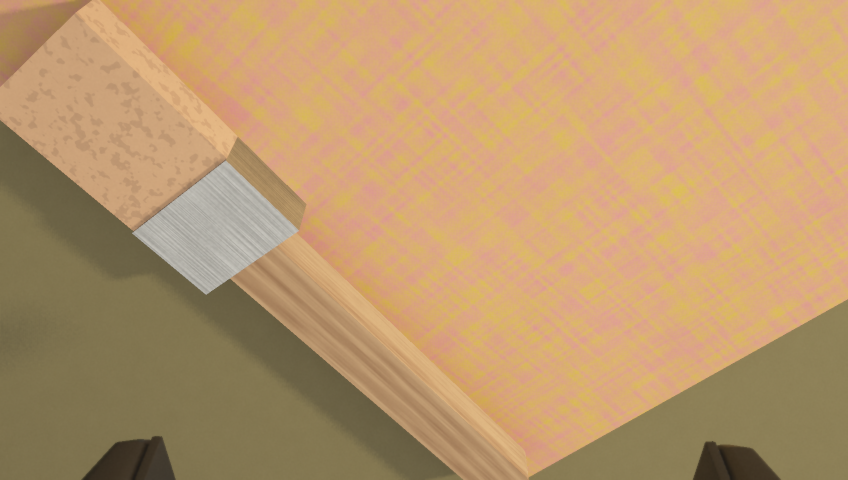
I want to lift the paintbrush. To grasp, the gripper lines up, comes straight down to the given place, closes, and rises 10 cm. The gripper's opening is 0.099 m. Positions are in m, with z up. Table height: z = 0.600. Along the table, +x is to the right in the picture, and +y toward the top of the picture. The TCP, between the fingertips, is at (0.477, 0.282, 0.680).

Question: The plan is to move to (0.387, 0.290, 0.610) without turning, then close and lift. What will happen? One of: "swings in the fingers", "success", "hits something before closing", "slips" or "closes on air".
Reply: hits something before closing
